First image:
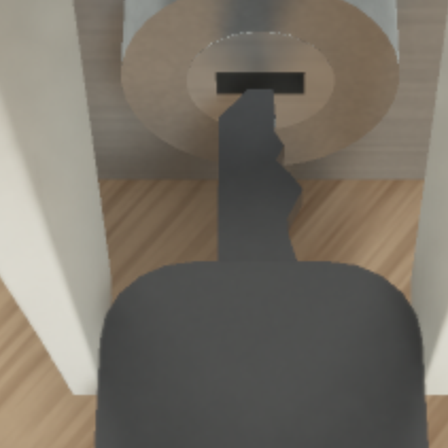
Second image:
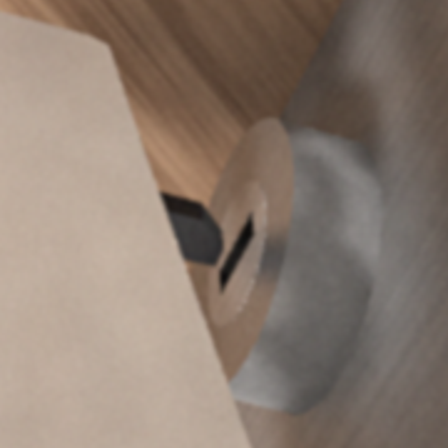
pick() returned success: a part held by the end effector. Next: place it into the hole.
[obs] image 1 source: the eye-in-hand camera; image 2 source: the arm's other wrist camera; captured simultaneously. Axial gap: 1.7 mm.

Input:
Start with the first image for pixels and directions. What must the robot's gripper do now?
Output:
It's lined up and straight, so push it straight in.
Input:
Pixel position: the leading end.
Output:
(260, 98)
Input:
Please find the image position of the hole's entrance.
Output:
(260, 82)
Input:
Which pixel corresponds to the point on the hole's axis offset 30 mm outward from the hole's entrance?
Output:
(260, 380)
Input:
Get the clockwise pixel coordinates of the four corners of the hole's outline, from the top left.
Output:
(215, 71), (305, 71), (304, 94), (216, 94)
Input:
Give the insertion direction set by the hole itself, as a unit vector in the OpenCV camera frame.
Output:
[0.00, -0.92, 0.39]
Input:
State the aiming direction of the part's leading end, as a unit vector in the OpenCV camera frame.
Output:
[0.00, -0.92, 0.39]
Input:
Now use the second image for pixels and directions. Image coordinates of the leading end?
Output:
(218, 248)
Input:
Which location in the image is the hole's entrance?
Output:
(236, 253)
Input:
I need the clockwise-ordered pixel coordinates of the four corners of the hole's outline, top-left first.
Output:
(252, 210), (255, 234), (221, 296), (218, 271)
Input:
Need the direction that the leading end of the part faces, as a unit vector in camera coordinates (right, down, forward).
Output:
[0.95, 0.27, 0.15]
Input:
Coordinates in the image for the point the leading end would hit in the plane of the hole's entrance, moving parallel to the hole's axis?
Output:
(236, 253)
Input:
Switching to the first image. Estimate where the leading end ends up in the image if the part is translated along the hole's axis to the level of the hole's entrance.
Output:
(260, 82)
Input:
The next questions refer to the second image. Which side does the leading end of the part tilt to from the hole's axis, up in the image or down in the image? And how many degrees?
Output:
0 deg
